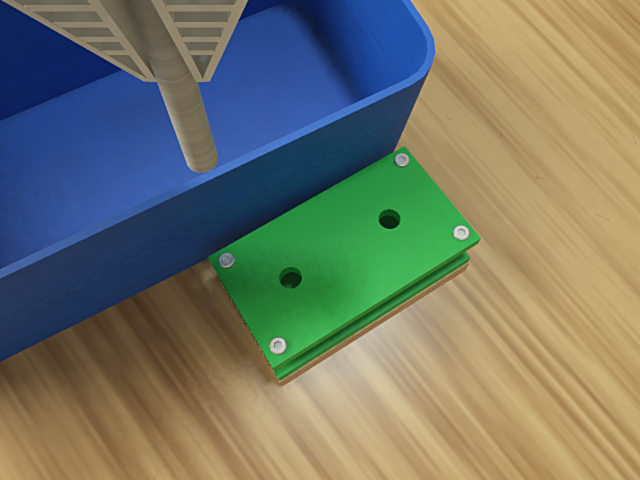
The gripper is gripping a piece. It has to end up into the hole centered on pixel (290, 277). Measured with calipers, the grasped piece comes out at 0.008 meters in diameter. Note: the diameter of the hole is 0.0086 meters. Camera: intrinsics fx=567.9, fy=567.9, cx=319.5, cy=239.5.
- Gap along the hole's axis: 75.1 mm

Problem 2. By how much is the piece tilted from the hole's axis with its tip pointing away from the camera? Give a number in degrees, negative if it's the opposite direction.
-1

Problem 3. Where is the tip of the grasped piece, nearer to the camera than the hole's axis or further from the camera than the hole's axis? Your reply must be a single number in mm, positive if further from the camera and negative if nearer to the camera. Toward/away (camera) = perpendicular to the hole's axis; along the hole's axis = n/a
+9.4
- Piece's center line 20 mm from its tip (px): [186, 108]
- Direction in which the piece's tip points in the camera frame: [0.00, 0.44, 0.90]
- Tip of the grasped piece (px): [202, 159]
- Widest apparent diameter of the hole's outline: 23 px
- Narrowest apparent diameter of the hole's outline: 21 px
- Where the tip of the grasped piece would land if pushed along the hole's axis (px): [246, 267]
